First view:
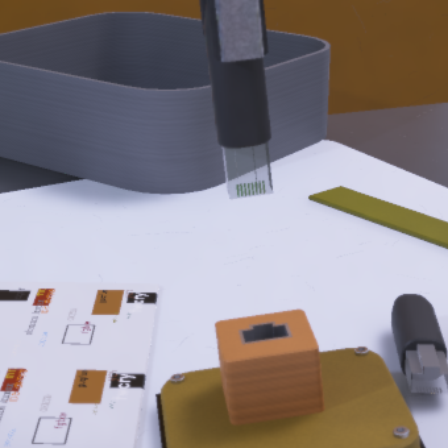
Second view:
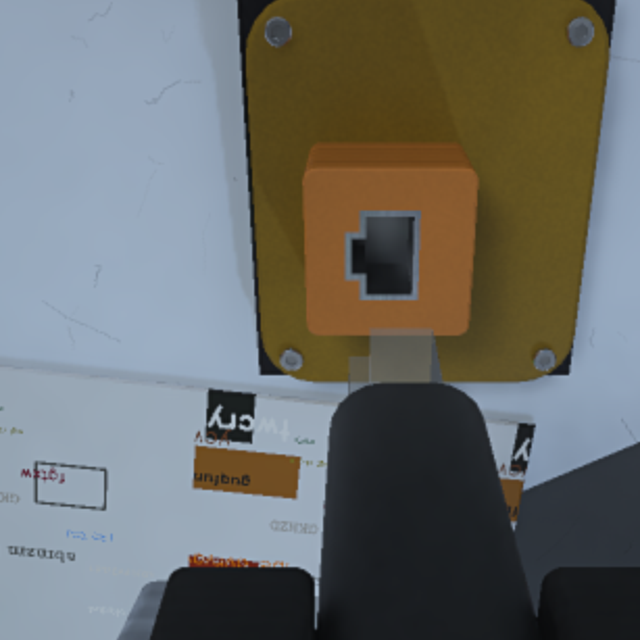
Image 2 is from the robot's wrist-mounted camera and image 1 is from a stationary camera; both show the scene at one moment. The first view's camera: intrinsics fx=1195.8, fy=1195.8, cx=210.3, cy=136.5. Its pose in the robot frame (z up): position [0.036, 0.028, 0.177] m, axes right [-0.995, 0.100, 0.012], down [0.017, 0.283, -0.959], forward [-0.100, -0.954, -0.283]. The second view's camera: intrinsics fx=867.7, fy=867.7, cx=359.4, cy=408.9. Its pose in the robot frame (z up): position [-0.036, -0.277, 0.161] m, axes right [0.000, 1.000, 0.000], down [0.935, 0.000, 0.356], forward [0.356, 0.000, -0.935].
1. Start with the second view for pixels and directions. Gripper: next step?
It's lined up and straight, so guide it straight in.
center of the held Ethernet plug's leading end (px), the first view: (250, 192)
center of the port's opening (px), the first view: (265, 333)
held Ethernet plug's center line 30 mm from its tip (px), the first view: (238, 85)
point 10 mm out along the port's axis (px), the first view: (261, 300)
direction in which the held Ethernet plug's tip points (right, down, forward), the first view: [0.11, 0.95, 0.29]
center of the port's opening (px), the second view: (389, 256)
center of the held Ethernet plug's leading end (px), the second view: (400, 376)
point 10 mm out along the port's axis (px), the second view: (391, 278)
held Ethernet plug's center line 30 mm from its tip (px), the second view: (415, 545)
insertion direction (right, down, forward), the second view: [0.00, -0.47, 0.88]
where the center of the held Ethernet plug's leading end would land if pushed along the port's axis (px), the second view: (388, 256)
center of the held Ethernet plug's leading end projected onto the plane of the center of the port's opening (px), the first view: (265, 333)
